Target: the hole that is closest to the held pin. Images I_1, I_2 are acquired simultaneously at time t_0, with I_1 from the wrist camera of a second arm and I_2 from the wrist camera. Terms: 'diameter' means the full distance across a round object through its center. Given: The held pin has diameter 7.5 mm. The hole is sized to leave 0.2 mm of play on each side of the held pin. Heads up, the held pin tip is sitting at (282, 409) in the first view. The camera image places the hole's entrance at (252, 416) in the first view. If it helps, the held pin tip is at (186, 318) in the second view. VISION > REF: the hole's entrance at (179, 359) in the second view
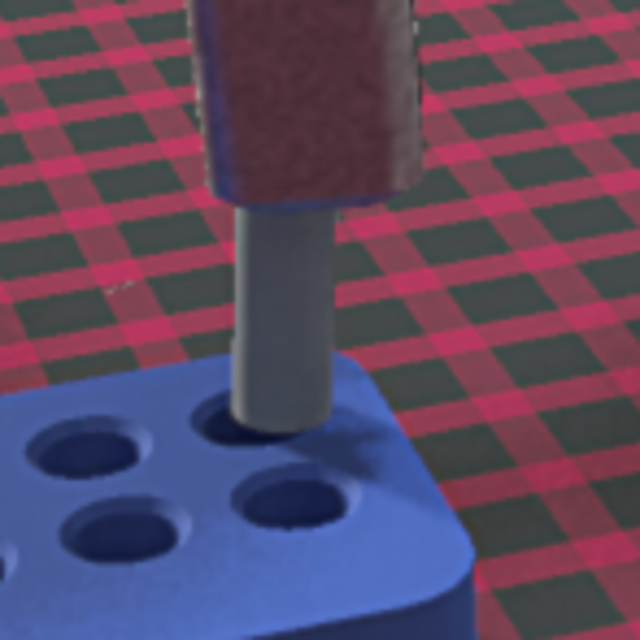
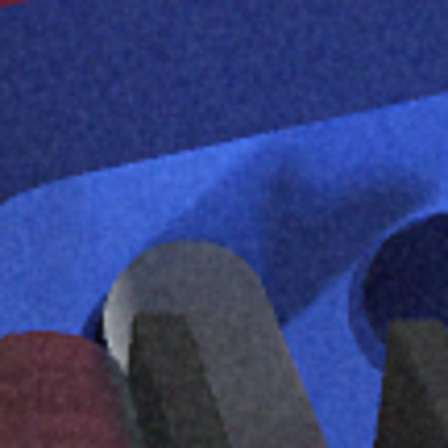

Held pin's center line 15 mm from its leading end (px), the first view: (285, 231)
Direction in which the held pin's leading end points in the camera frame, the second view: [0.01, -0.20, 0.98]
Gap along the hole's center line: 0 mm
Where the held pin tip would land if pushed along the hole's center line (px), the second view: (184, 313)
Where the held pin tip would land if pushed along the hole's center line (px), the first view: (283, 415)

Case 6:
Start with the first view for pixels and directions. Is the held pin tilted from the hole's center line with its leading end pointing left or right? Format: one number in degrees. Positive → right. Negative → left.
-5

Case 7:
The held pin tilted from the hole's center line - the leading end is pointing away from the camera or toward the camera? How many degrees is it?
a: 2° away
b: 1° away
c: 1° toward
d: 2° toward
d

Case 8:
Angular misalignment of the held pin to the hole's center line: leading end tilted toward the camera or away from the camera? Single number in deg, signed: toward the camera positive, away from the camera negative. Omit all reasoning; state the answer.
+2

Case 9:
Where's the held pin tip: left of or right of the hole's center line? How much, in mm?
Right, 2 mm

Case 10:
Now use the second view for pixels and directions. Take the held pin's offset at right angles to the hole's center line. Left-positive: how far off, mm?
-1 mm

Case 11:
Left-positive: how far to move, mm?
1 mm

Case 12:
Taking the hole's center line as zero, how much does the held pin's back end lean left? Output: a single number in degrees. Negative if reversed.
0
